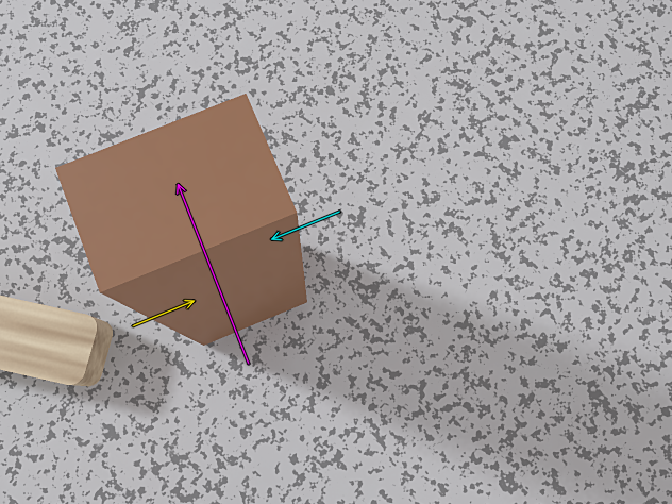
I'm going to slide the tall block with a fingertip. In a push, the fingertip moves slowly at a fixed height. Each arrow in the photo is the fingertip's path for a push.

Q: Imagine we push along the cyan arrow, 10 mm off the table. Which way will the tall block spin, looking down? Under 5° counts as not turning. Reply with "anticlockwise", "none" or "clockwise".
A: anticlockwise
